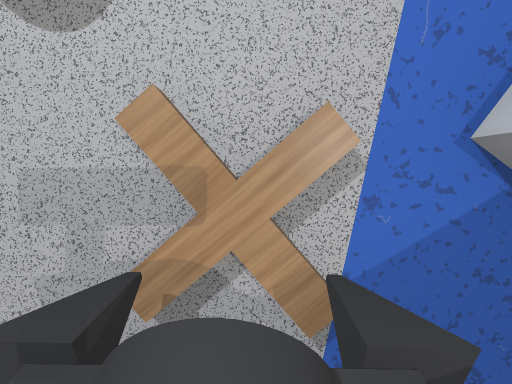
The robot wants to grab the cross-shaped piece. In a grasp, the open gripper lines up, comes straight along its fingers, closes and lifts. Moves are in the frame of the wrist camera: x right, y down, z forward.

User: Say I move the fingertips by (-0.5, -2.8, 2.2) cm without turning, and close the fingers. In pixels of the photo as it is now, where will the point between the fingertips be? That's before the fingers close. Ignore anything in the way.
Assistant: (227, 209)

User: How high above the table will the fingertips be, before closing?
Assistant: 0.6 cm

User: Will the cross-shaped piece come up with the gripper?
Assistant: Yes

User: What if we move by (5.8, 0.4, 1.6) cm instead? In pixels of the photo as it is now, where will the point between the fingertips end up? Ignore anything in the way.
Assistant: (352, 273)

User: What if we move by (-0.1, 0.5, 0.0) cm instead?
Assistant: (231, 287)
